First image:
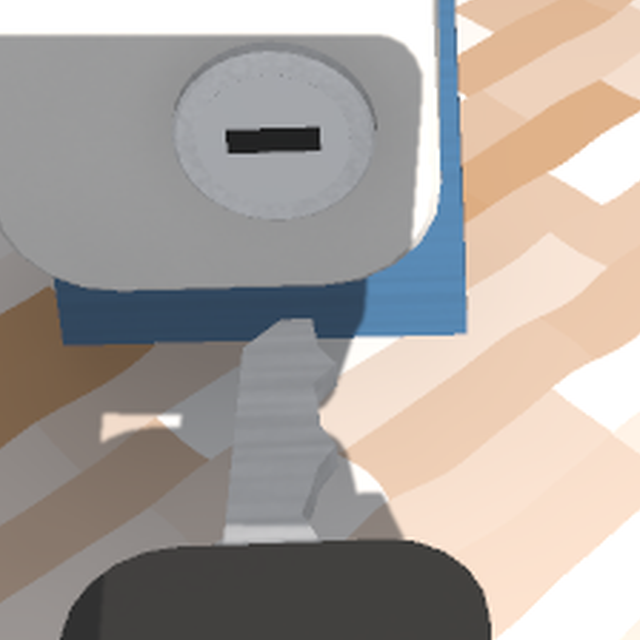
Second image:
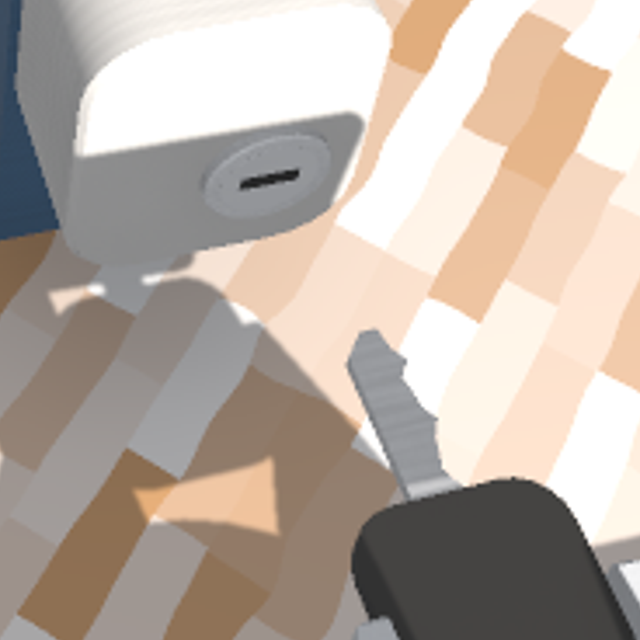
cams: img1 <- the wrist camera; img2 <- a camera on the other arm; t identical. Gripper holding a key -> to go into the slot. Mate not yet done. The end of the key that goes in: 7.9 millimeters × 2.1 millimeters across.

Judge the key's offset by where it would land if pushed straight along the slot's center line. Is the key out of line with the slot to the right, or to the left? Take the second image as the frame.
right
